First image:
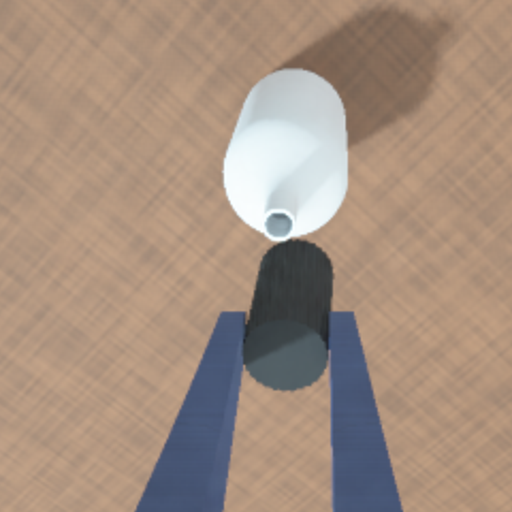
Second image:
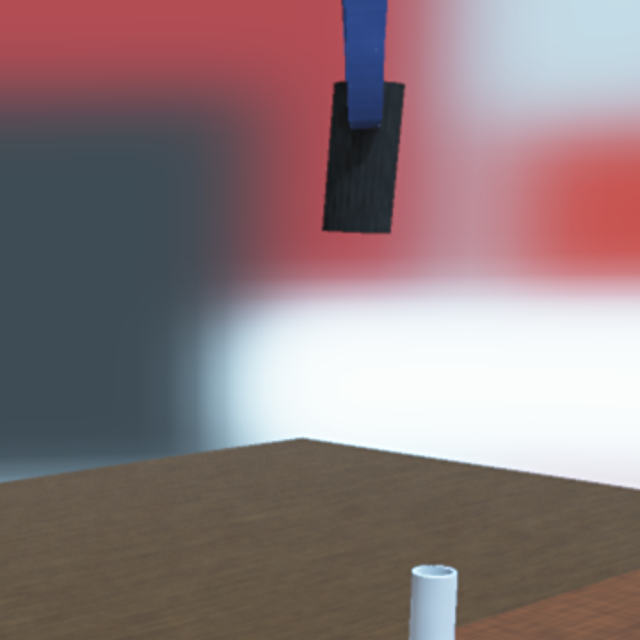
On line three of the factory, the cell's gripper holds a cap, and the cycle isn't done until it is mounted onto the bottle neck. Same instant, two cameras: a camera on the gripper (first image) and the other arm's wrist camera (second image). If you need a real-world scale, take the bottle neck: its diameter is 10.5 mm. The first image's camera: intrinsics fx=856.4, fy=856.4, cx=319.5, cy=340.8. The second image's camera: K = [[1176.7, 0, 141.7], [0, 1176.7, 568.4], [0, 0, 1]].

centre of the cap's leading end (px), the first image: (296, 272)
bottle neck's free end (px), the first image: (278, 225)
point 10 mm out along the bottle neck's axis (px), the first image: (277, 237)
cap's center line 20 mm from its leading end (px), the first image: (289, 321)
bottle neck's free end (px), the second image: (434, 571)
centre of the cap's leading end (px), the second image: (356, 232)
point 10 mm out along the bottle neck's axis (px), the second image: (436, 530)
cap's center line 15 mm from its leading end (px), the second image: (362, 164)
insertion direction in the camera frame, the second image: [0.02, 0.97, 0.26]
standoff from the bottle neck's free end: 78.7 mm
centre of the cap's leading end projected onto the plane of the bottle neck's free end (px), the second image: (346, 560)
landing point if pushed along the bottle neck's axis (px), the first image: (306, 159)
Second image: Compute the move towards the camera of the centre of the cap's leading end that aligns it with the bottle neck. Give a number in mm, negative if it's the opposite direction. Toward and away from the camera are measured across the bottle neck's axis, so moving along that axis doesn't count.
+7.2
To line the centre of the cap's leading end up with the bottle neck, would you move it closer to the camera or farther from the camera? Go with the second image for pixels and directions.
closer
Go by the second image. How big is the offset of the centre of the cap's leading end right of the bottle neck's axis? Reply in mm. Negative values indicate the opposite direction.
-21.1
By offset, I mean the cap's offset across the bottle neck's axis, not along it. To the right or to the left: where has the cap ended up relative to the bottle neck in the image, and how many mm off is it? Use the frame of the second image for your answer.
To the left, 21.1 mm
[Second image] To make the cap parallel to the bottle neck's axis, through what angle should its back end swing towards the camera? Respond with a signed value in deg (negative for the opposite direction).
-2
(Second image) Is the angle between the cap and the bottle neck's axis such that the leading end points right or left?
left
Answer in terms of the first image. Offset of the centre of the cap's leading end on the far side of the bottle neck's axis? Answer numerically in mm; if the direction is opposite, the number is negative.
-21.5
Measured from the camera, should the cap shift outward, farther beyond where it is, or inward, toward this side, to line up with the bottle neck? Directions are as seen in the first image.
Outward
